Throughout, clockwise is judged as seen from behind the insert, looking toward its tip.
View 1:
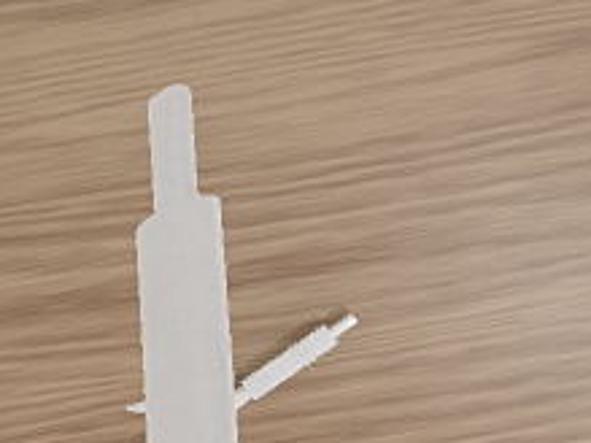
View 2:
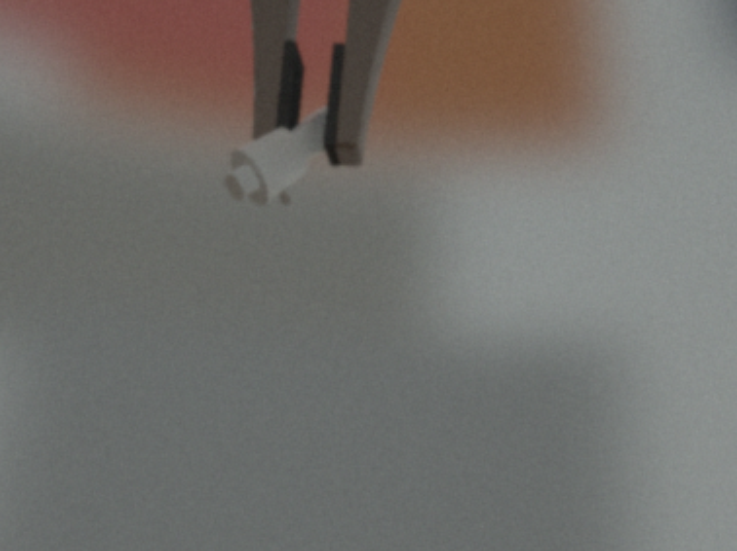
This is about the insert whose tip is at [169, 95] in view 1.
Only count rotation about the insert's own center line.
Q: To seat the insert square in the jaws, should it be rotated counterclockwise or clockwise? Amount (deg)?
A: Counterclockwise, 31°
